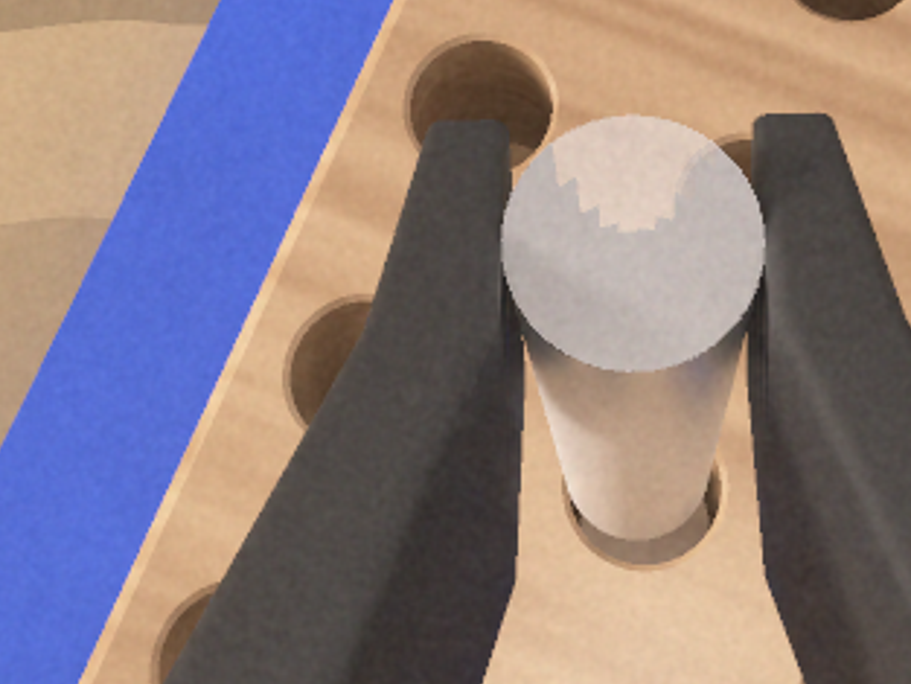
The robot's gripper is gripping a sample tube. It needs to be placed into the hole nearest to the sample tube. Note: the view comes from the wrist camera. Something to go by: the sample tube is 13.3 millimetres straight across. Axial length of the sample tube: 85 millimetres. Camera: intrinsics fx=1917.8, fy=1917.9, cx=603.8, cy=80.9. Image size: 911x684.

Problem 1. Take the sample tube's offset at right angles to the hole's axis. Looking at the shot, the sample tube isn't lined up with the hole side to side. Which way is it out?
Left
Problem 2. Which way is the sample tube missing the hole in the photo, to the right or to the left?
It's missing it to the left.
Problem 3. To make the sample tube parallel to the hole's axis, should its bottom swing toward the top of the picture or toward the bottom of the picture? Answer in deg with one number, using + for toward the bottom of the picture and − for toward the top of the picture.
0
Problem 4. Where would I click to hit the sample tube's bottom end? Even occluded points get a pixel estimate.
(637, 467)
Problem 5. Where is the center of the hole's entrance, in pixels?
(645, 485)
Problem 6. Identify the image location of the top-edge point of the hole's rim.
(644, 409)
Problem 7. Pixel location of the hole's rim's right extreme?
(721, 485)
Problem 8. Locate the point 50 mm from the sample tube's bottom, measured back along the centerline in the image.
(635, 367)
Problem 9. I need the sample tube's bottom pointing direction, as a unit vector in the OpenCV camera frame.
[0.02, 0.32, 0.95]
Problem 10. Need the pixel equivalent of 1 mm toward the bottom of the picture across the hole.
10.4
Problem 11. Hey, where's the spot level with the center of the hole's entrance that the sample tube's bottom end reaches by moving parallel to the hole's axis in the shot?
(637, 482)
